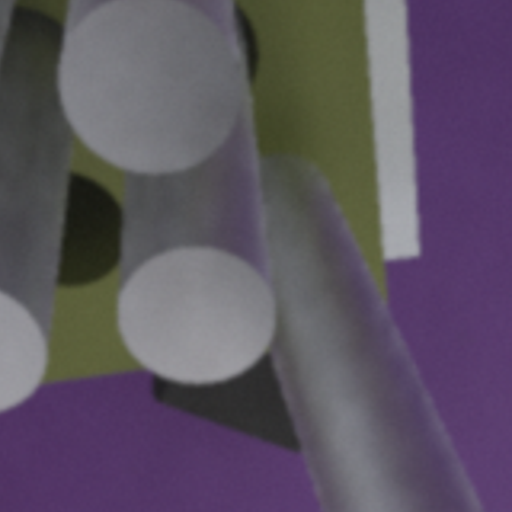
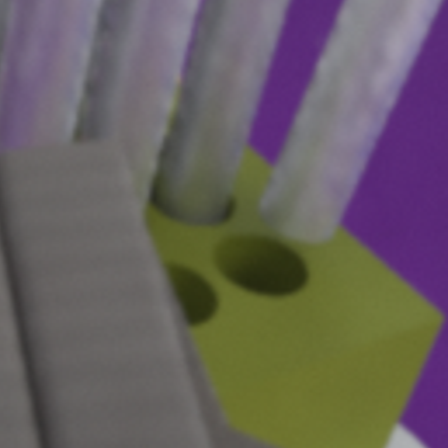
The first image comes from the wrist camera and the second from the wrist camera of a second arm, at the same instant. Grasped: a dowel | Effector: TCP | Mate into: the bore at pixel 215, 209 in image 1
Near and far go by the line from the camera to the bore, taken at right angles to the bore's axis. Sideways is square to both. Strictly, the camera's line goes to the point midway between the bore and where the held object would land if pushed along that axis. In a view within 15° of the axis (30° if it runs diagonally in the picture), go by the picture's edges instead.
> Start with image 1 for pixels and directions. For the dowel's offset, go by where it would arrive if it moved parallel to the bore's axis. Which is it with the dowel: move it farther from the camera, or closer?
Move it farther from the camera, 3 mm.
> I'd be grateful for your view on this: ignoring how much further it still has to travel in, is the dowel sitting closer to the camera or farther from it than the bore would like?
closer
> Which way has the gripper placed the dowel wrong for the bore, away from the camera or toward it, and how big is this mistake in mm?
Toward the camera, 3 mm.
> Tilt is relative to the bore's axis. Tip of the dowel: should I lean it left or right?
Right.
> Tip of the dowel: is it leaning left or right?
Left.
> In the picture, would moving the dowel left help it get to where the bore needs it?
Yes
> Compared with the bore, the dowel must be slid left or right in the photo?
Left
